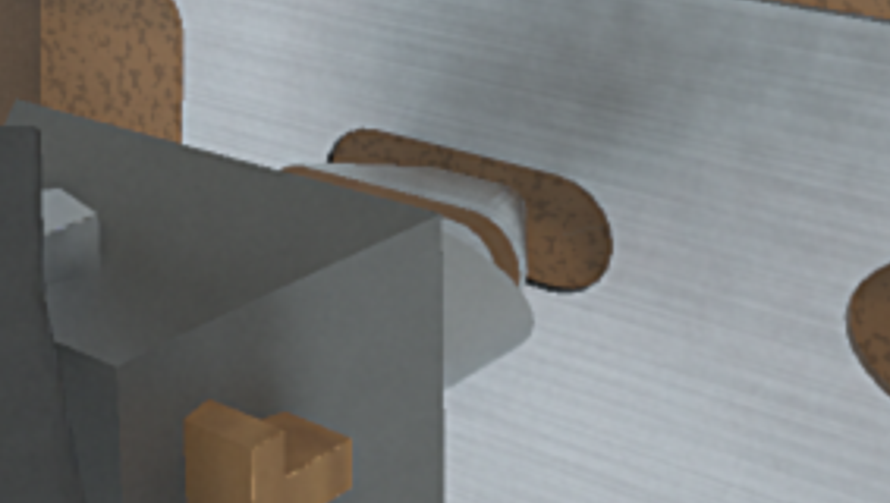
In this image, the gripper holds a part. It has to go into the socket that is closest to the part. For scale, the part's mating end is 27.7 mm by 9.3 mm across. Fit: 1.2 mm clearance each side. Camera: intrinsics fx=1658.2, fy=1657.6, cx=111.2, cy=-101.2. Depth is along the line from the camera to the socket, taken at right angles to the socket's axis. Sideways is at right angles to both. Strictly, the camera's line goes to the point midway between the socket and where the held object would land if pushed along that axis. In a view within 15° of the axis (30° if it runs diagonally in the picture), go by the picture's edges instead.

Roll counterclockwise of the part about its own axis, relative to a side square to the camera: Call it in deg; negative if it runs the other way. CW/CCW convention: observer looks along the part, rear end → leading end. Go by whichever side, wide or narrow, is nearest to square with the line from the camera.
-32.6
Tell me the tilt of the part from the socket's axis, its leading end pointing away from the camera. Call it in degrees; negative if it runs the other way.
-5.9
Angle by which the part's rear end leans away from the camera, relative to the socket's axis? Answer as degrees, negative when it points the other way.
+5.9
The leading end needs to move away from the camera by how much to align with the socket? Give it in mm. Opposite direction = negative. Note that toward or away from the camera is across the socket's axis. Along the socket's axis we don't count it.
+2
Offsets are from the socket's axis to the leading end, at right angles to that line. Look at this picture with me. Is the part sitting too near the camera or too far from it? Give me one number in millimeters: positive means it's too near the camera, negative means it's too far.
+2 mm
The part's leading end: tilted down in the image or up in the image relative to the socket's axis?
down
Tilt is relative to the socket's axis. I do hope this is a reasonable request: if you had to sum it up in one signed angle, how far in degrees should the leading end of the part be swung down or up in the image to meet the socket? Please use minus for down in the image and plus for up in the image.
+6.1°
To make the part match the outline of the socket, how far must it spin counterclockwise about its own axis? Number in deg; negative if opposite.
-4.3
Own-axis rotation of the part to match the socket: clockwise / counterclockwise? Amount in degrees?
clockwise, 4.3°
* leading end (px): x=469, y=197
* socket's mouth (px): x=460, y=208
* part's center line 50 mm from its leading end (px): x=83, y=377
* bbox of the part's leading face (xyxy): [415, 167, 526, 228]
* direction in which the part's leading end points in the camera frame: [0.72, -0.14, 0.68]
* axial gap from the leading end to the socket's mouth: 1 mm
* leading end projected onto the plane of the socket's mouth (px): x=474, y=194
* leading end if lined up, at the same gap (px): x=455, y=211
